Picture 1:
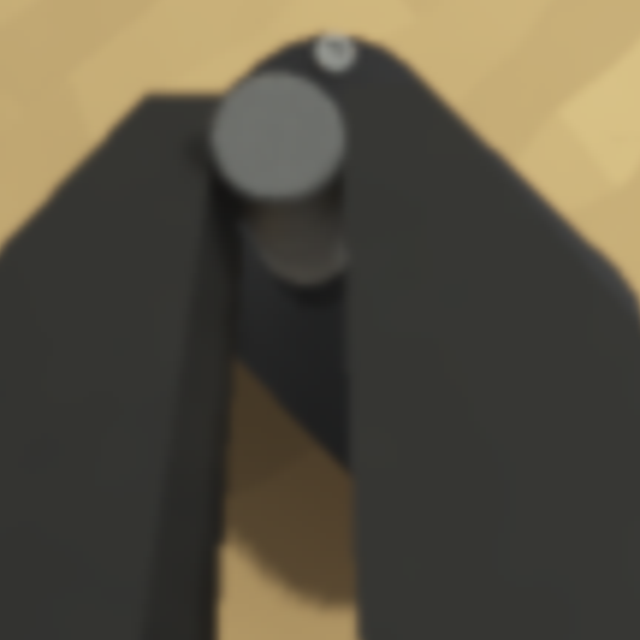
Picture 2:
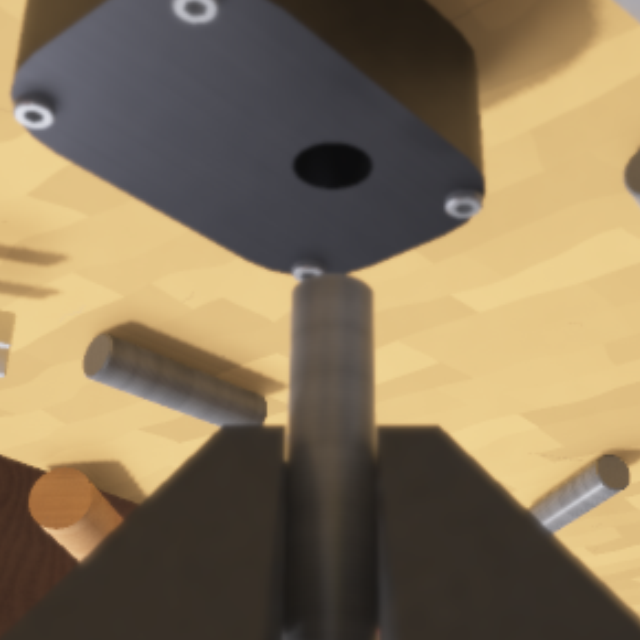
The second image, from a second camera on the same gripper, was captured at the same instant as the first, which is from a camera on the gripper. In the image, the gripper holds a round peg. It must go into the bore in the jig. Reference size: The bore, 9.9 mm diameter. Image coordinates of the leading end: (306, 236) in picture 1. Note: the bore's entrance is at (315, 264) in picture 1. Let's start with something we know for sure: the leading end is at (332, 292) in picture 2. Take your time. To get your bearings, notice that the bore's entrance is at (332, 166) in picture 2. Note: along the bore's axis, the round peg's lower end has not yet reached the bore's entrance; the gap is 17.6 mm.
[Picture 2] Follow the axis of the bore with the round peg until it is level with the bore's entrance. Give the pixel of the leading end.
(332, 167)

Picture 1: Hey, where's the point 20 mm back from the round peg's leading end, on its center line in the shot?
(293, 197)

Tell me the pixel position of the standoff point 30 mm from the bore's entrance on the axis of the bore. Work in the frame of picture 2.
(332, 389)

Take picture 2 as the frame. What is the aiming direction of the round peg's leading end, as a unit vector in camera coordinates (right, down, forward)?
[0.01, -0.89, 0.46]

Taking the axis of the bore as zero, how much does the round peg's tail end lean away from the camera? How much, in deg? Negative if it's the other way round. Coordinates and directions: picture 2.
0

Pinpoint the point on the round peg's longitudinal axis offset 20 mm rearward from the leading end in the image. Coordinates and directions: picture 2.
(331, 454)

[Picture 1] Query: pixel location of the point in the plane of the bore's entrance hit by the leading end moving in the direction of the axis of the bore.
(315, 263)

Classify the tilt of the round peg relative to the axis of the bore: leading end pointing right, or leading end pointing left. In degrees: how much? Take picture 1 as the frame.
0°
